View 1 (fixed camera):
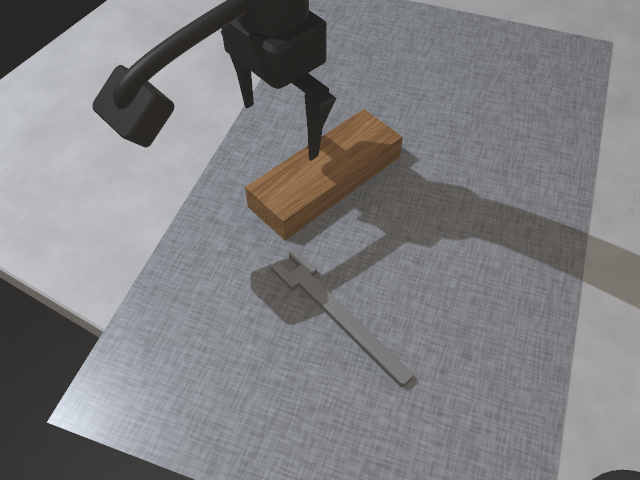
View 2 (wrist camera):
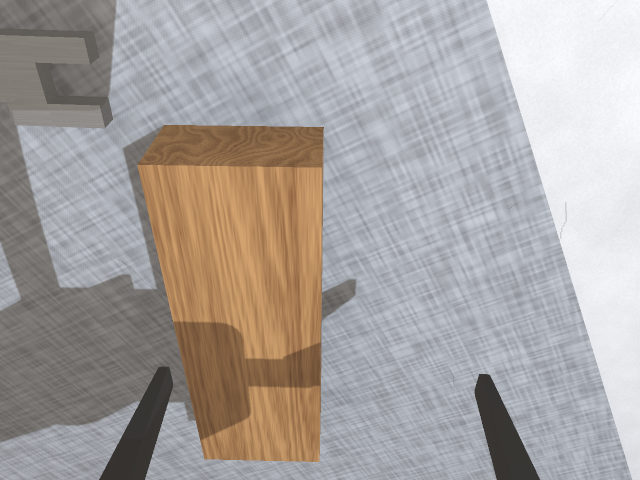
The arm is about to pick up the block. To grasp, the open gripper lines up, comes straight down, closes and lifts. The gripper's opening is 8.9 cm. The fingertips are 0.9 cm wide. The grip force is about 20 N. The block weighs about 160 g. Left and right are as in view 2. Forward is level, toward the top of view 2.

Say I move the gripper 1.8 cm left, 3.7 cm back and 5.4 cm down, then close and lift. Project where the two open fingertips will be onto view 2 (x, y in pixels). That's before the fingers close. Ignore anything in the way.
[176, 328] and [387, 333]

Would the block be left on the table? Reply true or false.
false
